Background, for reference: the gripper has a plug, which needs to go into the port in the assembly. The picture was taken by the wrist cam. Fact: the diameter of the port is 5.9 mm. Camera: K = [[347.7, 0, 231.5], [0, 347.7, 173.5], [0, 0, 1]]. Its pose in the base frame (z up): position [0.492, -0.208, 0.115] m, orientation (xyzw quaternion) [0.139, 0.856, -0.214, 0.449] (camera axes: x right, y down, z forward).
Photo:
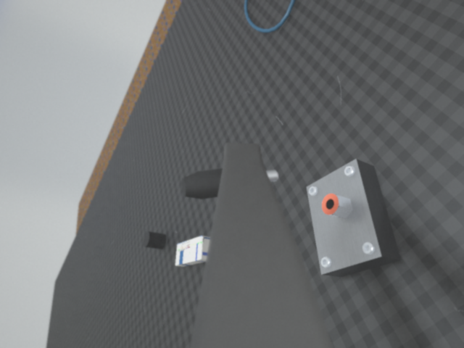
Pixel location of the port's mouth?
(330, 204)
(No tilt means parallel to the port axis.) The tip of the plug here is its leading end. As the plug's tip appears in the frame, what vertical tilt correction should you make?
Tip tilted down
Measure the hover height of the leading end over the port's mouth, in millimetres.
43.7
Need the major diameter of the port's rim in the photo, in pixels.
11
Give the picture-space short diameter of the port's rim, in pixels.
8
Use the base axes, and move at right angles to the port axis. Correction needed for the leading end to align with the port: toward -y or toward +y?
+y
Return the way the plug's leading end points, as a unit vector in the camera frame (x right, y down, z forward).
[0.95, -0.12, 0.30]
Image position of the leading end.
(276, 175)
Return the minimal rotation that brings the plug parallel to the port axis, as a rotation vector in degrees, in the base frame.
[12, -22, 0]
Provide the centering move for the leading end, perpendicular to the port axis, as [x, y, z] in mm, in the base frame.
[7.1, 2.5, 0.0]
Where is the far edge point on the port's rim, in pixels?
(326, 202)
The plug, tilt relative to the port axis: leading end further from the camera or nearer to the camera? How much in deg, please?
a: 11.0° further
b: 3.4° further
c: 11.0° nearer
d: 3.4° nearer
c
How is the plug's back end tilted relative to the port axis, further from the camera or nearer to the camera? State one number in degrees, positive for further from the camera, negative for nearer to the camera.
11.0
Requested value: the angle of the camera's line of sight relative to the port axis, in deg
43.2
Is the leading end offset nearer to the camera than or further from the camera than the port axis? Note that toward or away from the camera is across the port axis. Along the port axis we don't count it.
nearer
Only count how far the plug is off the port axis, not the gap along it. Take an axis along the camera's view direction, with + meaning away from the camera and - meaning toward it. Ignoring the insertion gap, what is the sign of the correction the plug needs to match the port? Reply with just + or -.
+
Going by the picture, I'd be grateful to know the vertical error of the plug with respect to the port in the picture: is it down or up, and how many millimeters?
Up, 6.2 mm
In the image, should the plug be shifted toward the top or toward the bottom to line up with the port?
Toward the bottom
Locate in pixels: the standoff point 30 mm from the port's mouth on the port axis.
(288, 192)
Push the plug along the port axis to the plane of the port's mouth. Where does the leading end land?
(339, 194)
